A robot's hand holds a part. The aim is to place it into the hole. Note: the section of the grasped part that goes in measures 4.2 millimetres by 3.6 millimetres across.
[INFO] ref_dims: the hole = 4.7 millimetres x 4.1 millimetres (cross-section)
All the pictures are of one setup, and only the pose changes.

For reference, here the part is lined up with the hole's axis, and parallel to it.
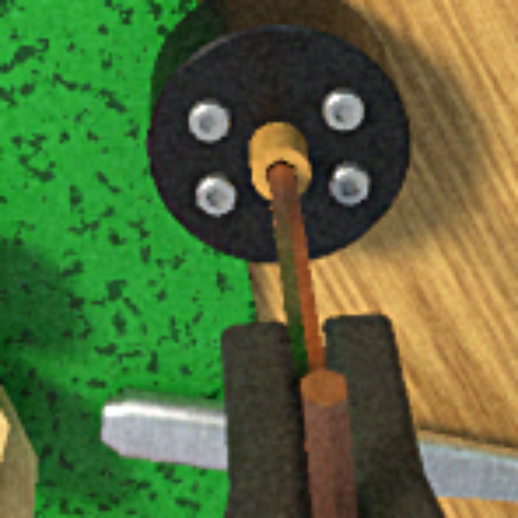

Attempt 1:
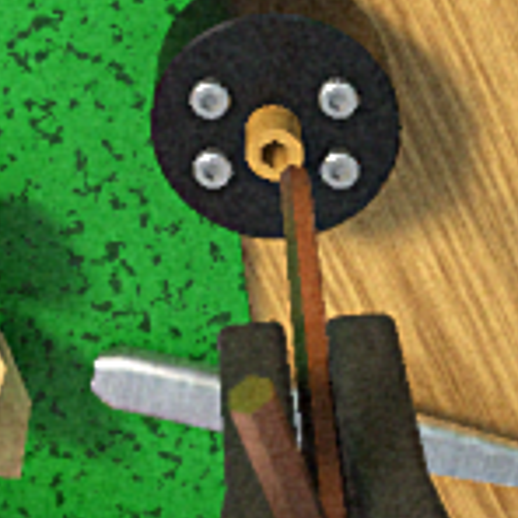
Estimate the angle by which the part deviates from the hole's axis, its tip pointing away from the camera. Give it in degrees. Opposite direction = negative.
1
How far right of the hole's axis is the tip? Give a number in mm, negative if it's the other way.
2.6

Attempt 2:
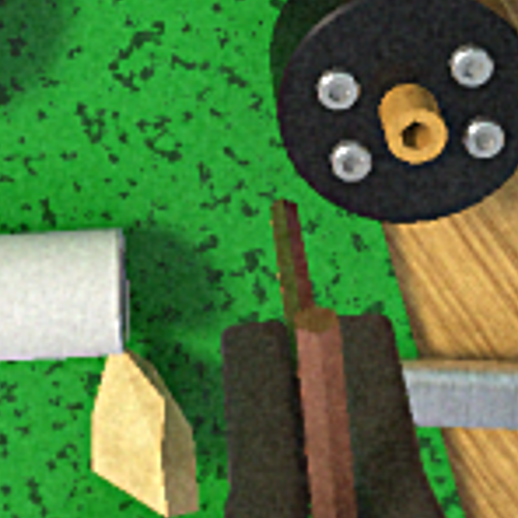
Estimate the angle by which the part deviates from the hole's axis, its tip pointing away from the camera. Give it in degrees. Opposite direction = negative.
11
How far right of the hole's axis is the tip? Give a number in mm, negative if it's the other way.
-19.8

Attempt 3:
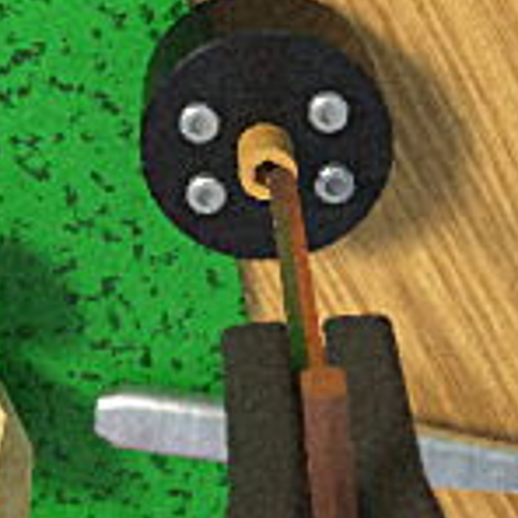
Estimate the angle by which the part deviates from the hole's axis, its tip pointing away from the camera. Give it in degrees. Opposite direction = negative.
1
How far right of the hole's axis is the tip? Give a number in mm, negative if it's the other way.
1.8
